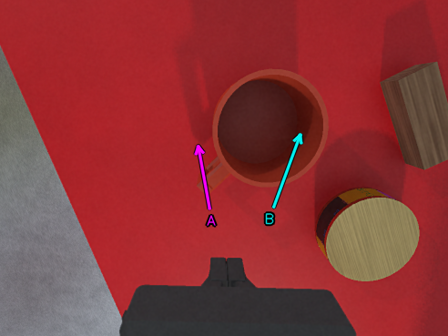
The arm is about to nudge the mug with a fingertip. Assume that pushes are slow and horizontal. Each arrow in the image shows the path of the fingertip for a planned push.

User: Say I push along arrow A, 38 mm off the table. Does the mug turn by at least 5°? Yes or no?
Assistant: Yes

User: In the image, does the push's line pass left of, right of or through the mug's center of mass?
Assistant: Left of it

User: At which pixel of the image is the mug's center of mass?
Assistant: [255, 131]

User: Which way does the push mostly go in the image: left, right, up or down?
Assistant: up

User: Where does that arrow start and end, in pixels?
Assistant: From [209, 208] to [198, 146]
